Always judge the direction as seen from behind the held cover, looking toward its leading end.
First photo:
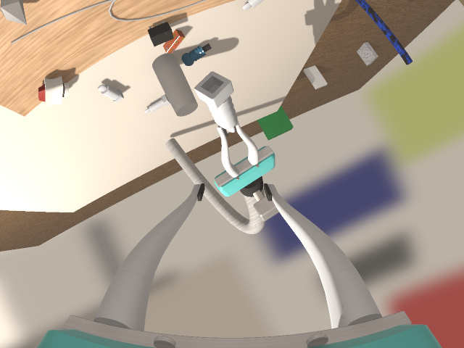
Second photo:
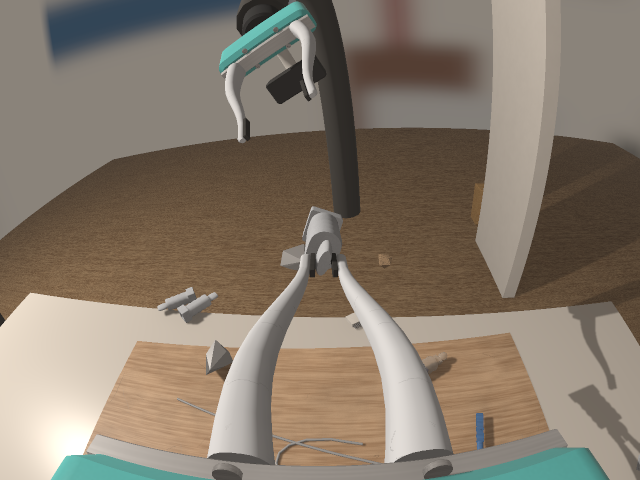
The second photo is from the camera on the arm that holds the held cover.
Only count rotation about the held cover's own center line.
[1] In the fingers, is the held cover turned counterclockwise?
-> No
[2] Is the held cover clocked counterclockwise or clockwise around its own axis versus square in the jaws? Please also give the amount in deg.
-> 18 degrees clockwise
